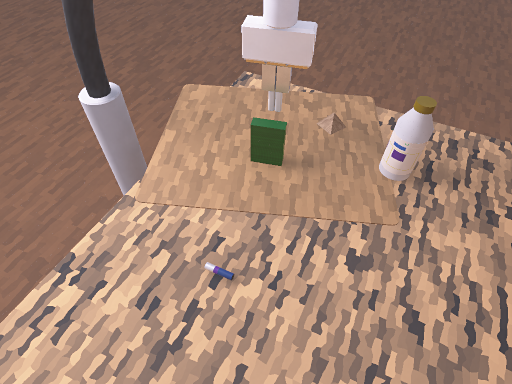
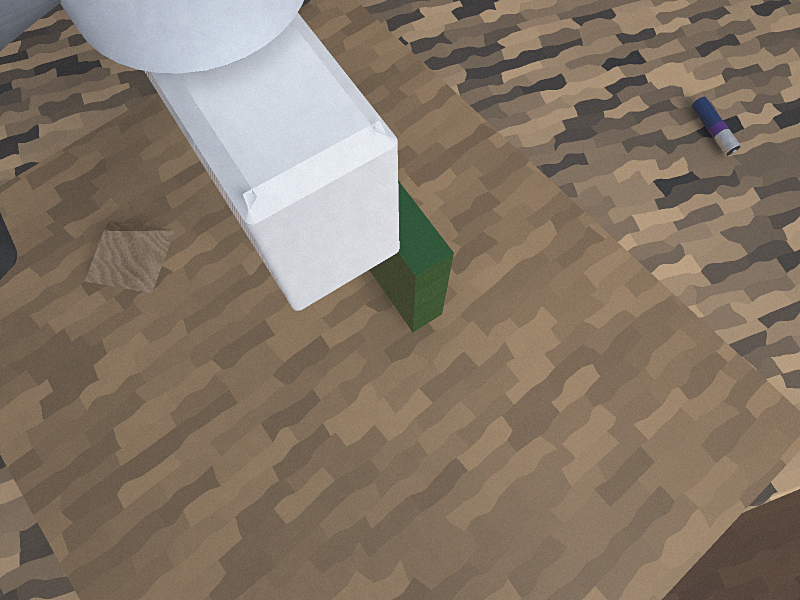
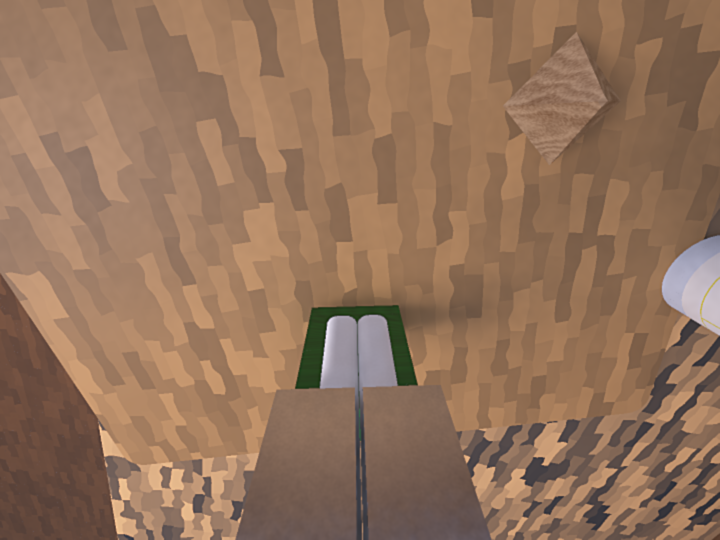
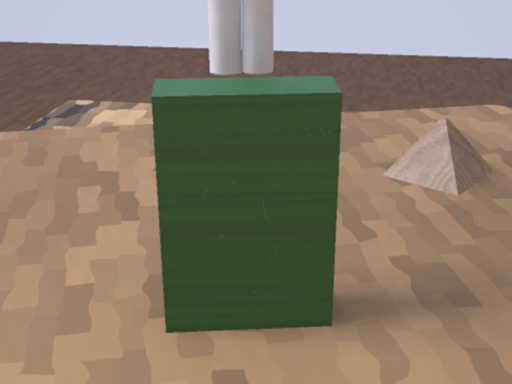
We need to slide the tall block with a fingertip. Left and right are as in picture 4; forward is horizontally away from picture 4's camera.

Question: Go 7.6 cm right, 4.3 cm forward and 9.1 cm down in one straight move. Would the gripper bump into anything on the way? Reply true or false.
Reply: true
